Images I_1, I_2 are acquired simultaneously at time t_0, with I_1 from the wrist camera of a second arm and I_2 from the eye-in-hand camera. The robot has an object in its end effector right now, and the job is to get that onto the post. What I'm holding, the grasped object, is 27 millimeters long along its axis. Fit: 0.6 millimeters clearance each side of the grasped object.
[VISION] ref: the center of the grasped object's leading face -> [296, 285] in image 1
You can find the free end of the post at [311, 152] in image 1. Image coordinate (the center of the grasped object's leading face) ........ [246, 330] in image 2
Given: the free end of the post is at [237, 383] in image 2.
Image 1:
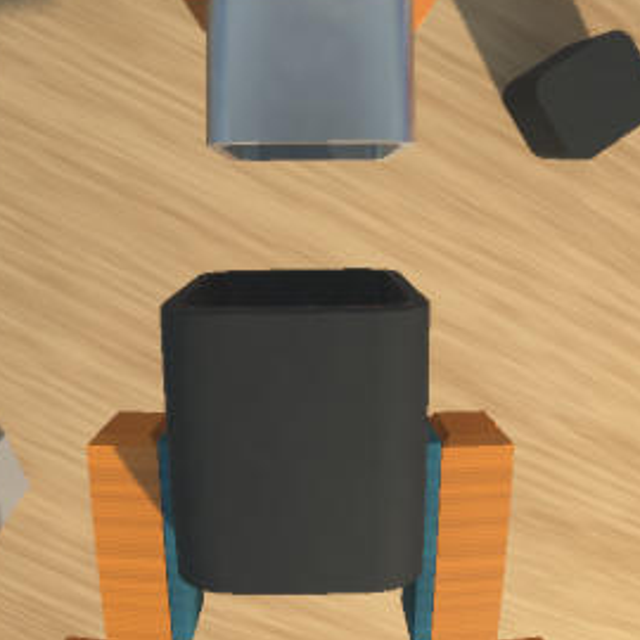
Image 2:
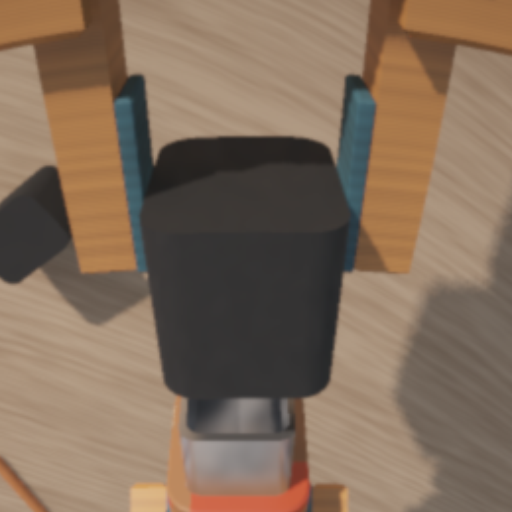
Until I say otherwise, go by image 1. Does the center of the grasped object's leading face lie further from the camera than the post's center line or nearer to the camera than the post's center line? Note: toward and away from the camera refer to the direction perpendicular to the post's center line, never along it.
Nearer
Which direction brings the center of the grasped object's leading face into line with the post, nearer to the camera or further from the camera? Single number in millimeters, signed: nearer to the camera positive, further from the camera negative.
-1.9
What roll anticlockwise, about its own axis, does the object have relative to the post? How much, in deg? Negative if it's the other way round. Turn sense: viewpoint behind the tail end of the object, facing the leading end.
0.0
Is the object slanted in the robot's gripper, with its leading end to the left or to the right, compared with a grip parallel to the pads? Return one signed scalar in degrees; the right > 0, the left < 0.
-0.7
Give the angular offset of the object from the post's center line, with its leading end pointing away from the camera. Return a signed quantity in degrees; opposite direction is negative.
-1.4
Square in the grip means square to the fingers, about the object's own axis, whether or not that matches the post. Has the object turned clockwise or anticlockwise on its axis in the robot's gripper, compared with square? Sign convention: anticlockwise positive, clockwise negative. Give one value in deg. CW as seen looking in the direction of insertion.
0.0
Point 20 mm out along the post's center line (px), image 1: [312, 341]
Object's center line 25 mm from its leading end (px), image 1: [301, 508]
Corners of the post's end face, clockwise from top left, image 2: [187, 335], [289, 335], [296, 441], [177, 441]
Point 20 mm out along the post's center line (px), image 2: [235, 291]
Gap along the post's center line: 13.7 mm
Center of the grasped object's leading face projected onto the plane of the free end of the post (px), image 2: [246, 390]
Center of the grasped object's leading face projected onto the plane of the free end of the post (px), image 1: [295, 151]
